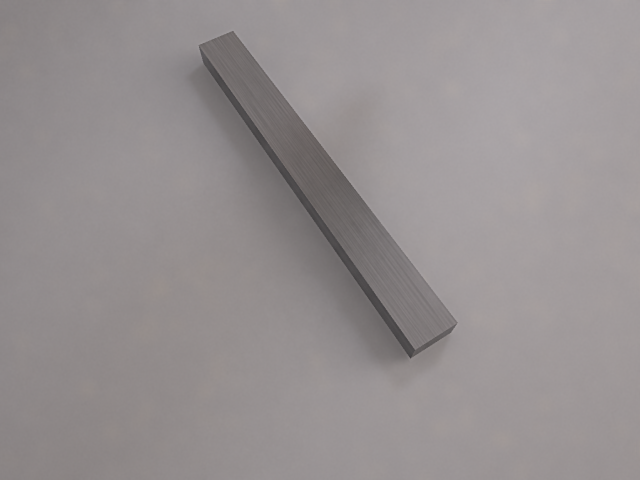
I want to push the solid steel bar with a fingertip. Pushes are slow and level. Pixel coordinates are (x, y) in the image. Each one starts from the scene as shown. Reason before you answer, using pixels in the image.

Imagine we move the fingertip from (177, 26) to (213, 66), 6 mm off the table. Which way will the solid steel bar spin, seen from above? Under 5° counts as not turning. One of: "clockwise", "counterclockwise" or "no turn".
Center of mass: (308, 170)
The line of the push goes through the center of mass.
That leaves almost no lever to turn it.
Answer: no turn

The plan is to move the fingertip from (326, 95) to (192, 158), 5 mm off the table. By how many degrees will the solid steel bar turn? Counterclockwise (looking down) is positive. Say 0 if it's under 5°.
Center of mass: (308, 170)
Looking along the push, its line passes 45 mm right of the center of mass.
Pushing on the right turns it counterclockwise.
Answer: 34
